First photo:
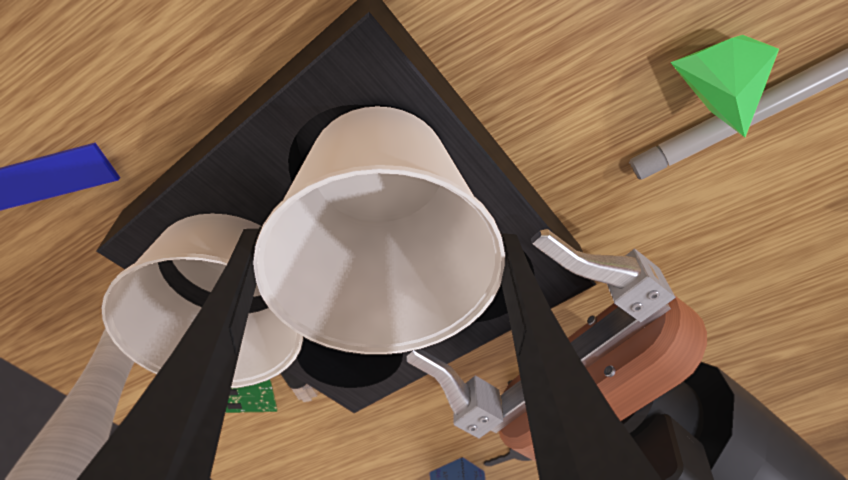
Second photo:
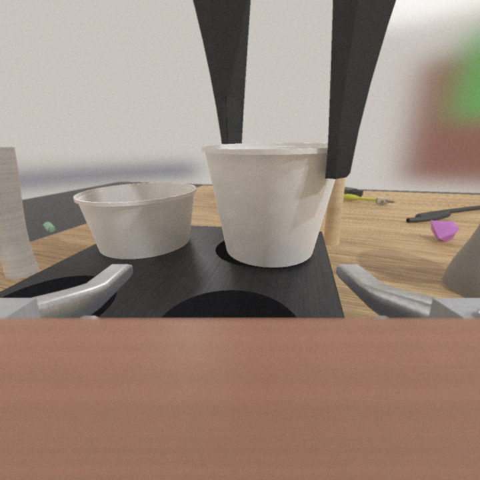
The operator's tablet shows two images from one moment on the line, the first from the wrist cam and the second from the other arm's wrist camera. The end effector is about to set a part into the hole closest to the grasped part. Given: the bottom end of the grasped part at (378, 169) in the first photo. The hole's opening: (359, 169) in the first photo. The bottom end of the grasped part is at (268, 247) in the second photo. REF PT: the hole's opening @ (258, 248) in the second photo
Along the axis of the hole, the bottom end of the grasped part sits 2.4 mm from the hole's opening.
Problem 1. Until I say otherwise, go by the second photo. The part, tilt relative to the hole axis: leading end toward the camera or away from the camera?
away
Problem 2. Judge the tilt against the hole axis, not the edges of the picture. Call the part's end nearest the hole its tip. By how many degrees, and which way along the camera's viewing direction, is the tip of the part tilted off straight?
1.8° away from the camera
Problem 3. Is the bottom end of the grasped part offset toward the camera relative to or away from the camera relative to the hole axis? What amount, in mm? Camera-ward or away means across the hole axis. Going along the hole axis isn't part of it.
4 mm toward
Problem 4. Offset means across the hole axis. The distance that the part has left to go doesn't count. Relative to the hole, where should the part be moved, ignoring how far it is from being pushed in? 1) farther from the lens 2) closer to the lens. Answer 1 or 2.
1
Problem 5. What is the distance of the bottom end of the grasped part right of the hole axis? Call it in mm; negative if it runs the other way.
7
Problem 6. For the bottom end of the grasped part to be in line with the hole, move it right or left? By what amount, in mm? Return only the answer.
7 mm left
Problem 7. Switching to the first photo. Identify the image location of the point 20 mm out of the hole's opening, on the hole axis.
(356, 199)
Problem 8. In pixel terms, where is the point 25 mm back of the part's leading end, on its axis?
(380, 208)
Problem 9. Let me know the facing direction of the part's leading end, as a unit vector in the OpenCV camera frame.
[-0.08, -0.64, 0.77]
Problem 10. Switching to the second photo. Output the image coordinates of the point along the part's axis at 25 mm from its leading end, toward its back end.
(270, 207)
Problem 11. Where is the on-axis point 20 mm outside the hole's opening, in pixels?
(258, 217)
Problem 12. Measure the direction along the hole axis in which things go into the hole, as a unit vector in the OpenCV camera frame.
[0.02, 0.94, 0.34]
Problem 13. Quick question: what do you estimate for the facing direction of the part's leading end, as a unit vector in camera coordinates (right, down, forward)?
[0.02, 0.93, 0.37]
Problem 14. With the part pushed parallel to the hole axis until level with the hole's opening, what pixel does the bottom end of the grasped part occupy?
(268, 251)
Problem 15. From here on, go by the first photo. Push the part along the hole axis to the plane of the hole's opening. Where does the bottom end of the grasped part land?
(379, 165)
